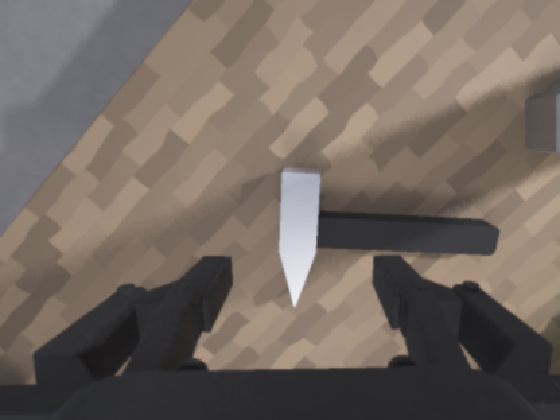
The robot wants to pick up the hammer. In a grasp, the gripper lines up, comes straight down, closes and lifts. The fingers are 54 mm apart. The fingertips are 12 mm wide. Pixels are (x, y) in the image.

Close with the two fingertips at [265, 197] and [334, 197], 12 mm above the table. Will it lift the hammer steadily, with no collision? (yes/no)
yes
